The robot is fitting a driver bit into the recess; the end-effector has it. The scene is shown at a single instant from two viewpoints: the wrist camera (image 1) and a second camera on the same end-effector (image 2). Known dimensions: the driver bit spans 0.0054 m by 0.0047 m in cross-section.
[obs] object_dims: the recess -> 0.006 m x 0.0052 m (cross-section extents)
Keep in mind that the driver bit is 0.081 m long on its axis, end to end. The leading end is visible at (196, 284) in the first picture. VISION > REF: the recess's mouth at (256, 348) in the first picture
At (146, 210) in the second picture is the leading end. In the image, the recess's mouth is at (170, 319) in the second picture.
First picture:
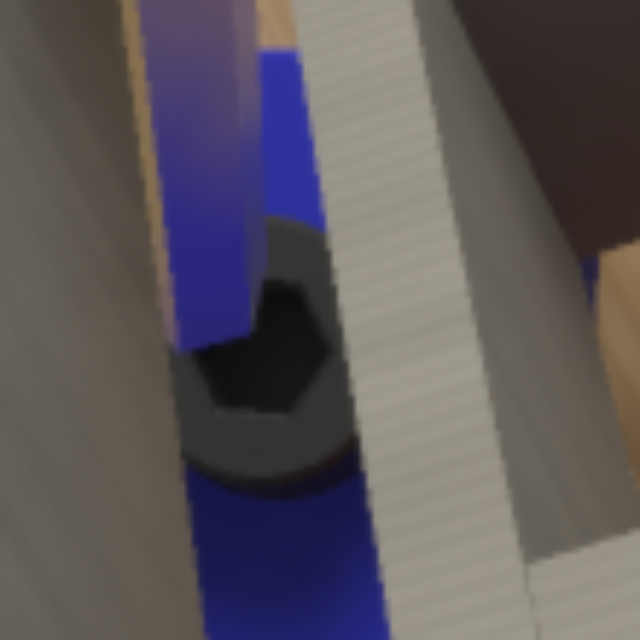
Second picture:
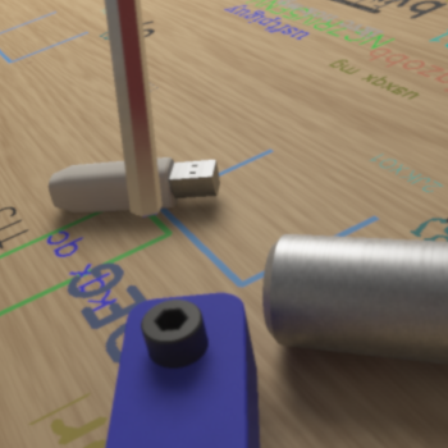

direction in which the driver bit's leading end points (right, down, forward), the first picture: [0.14, 0.40, 0.90]
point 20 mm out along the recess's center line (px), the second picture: (146, 231)
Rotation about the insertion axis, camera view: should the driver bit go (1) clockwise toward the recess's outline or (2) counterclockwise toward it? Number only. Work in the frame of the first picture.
1
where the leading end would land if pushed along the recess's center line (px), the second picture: (176, 321)
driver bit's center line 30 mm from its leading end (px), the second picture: (125, 30)
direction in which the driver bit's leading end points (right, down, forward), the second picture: [0.12, 0.91, 0.40]
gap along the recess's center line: 24.6 mm
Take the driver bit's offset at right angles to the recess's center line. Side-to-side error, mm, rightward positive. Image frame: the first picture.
0.9 mm
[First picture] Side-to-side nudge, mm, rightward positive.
-0.9 mm
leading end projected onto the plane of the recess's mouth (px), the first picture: (279, 362)
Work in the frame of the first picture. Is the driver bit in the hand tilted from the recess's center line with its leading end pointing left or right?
left
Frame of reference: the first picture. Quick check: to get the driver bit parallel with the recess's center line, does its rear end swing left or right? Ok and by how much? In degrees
left, 7 degrees
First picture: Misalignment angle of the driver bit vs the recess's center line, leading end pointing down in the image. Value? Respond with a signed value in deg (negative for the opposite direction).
7
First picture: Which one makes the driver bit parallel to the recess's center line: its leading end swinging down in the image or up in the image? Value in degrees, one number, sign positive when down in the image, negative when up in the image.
-7
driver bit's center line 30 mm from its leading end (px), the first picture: (171, 34)
